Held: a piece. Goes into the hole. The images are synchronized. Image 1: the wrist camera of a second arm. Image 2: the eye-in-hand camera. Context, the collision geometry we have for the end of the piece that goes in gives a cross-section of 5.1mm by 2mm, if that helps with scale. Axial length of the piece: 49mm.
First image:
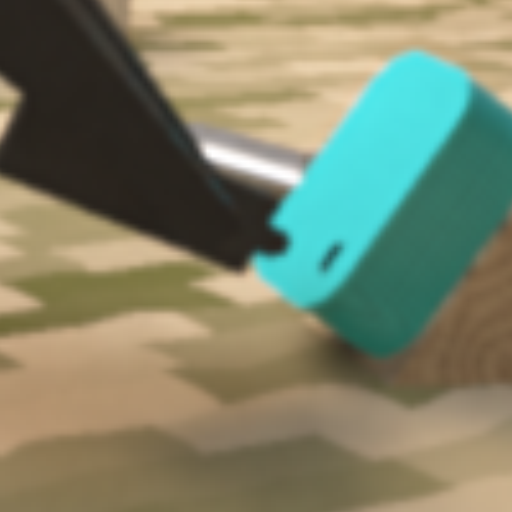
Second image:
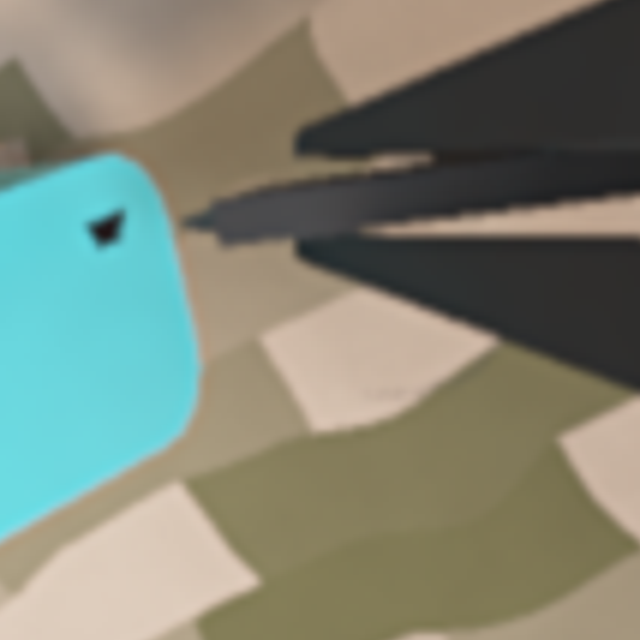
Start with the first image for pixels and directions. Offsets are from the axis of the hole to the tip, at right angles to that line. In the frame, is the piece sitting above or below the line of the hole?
Below
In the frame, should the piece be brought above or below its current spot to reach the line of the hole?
Above
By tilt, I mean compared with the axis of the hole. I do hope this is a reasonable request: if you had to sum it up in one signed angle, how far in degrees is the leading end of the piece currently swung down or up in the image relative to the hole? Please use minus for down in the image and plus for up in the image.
+10.3°
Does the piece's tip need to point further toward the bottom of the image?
Yes
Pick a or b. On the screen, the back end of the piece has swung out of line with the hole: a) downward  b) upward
a
